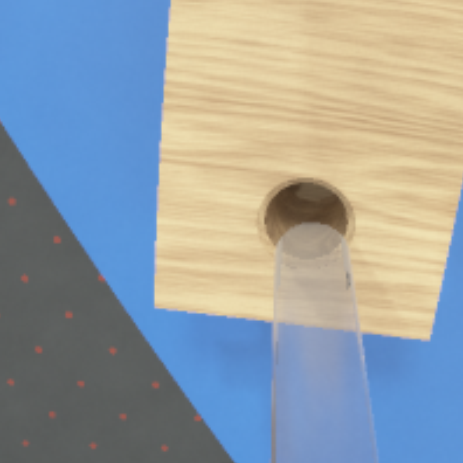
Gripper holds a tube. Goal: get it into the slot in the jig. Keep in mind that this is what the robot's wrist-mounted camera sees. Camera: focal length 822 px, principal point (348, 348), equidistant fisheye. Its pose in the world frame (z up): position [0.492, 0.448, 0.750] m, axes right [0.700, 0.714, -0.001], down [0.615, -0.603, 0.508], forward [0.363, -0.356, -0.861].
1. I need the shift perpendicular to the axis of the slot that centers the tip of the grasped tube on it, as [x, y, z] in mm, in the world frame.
[-4.6, 1.9, 0.0]

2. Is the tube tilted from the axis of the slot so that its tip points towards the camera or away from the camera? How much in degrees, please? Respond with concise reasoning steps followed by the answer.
Tip at (312, 254)
50 mm back along its center line: (319, 376)
If it were straight, that would be at (301, 361)
The difference has a component of 13.4 px away from the camera
At about 4.4 px/mm, that's 13.4 / 4.4 = 3.0 mm
Its rear end leans asin(3.0 / 50) = 3° that way, so its tip points towards the camera
Final answer: 3° towards

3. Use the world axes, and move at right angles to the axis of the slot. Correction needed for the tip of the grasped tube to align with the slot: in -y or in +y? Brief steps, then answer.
Move right ≈ -2.4 mm, along [0.78, 0.62, 0.00]
Move away from the camera ≈ -4.3 mm, along [0.62, -0.78, 0.00]
y: -2.4 × 0.62 + -4.3 × -0.78 = 1.9 mm
Final answer: +y

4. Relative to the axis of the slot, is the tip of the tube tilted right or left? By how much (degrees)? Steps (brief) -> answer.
Tip at (312, 254)
50 mm back along its center line: (319, 376)
If it were straight, that would be at (301, 361)
The difference has a component of 19.1 px right
At about 5.19 px/mm, that's 19.1 / 5.19 = 3.7 mm
Its rear end leans asin(3.7 / 50) = 4° that way, so its tip points left
Final answer: 4° left

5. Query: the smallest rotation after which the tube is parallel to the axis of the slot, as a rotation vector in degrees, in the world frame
[0, -5, 0]

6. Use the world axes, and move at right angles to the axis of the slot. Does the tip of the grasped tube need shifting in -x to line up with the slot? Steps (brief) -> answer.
Move right ≈ -2.4 mm, along [0.78, 0.62, 0.00]
Move away from the camera ≈ -4.3 mm, along [0.62, -0.78, 0.00]
x: -2.4 × 0.78 + -4.3 × 0.62 = -4.5 mm
Final answer: yes

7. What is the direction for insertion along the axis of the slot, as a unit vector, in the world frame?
[0.00, 0.00, -1.00]

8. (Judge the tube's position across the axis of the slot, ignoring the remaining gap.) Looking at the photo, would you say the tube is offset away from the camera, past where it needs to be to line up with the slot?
Yes

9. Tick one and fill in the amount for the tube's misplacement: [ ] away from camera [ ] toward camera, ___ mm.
Away from camera, 4.3 mm

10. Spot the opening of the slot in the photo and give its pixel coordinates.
(305, 224)

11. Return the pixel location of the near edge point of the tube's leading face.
(315, 224)

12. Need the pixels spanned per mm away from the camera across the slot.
3.7

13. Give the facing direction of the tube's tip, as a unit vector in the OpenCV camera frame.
[-0.06, -0.57, 0.82]

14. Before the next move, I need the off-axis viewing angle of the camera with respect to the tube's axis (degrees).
28

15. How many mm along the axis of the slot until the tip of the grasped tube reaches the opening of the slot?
8.6 mm

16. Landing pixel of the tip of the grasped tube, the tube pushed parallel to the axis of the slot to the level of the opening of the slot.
(313, 241)

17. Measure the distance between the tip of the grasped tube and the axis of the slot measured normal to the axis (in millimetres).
4.9
